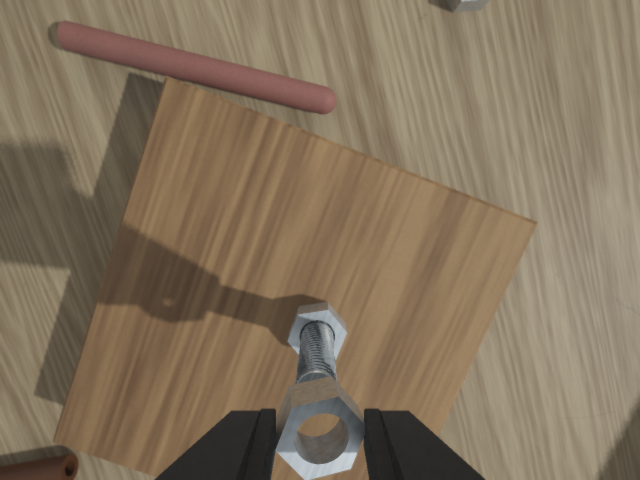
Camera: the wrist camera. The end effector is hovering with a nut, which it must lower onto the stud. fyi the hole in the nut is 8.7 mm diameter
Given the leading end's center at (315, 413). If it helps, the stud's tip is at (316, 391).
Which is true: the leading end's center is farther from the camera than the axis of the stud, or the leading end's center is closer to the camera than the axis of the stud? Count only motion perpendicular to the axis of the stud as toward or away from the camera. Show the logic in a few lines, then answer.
Leading end at (315, 413), stud at (316, 391)
Gap along the axis ≈ 3.3 mm
Pushed straight on, it lands at (316, 403)
Its miss has a component of 11.9 px farther from the camera
Scale that way ≈ 5.13 px/mm
Offset = 11.9 / 5.13 = 2.3 mm
Answer: farther
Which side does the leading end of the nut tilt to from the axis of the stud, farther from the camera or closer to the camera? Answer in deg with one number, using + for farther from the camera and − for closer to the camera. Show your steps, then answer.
Leading end at (315, 413)
10 mm back along its center line: (325, 453)
If it were straight, that would be at (315, 453)
The difference has a component of 0.2 px closer to the camera
At about 6.14 px/mm, that's 0.2 / 6.14 = 0.0 mm
Its back end leans asin(0.0 / 10) = 0° that way
Answer: 0
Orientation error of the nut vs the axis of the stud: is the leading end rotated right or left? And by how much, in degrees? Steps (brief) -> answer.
Leading end at (315, 413)
10 mm back along its center line: (325, 453)
If it were straight, that would be at (315, 453)
The difference has a component of 10.2 px right
At about 6.76 px/mm, that's 10.2 / 6.76 = 1.5 mm
Its back end leans asin(1.5 / 10) = 9° that way, so its leading end points left
Answer: left, 9°
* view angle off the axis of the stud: 30°
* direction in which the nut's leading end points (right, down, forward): [-0.15, -0.14, 0.98]
